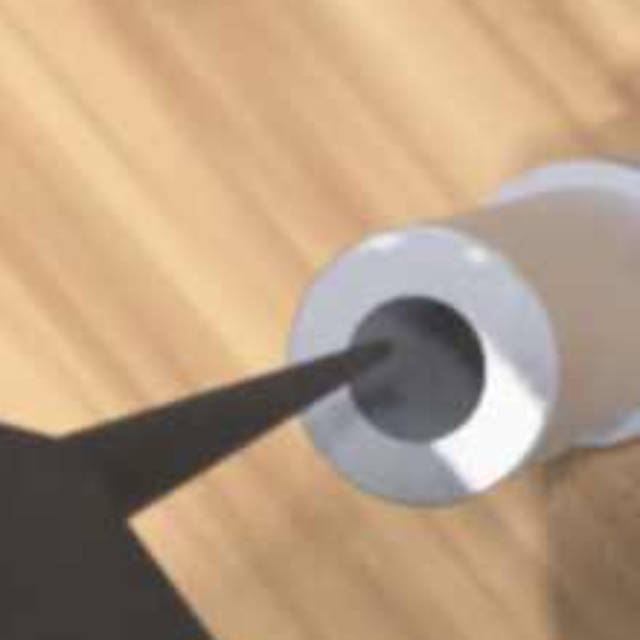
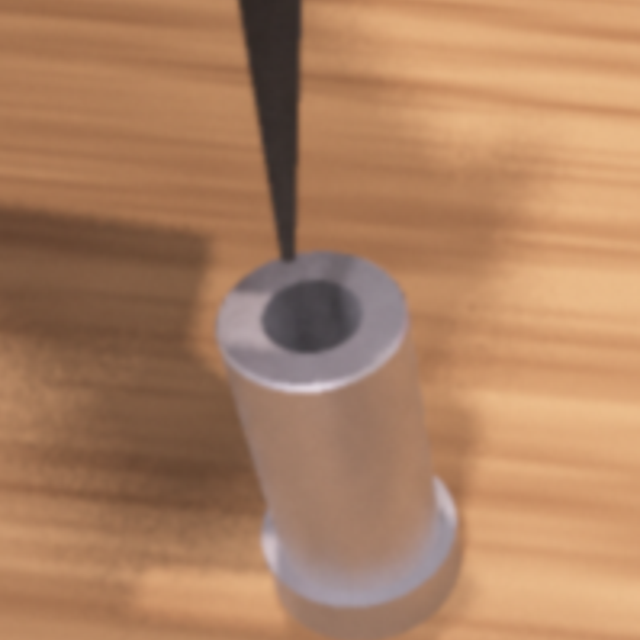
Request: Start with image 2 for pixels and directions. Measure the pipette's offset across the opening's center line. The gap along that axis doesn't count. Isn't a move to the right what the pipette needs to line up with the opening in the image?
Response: Yes
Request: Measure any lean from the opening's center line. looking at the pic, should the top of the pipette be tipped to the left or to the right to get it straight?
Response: left
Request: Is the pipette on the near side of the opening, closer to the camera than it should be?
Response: Yes
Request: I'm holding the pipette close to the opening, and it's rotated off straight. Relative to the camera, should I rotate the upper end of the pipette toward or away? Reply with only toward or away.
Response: toward
